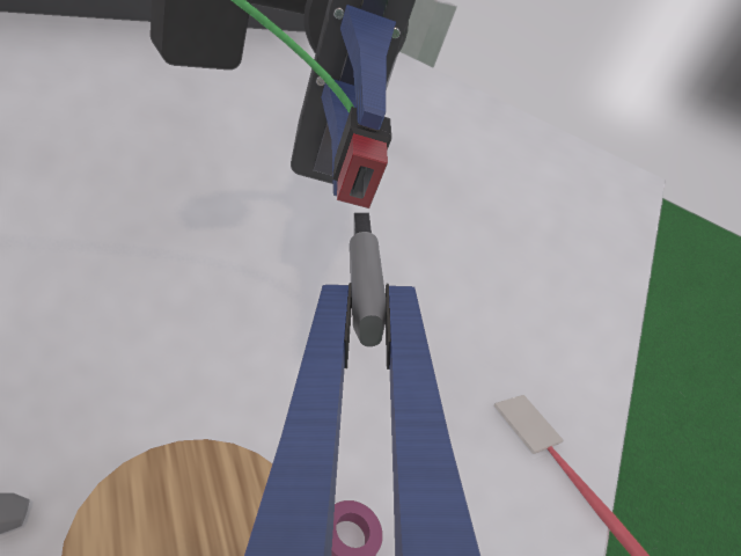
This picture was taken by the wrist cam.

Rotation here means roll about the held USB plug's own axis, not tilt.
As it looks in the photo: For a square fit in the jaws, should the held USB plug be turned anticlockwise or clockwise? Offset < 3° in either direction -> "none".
none
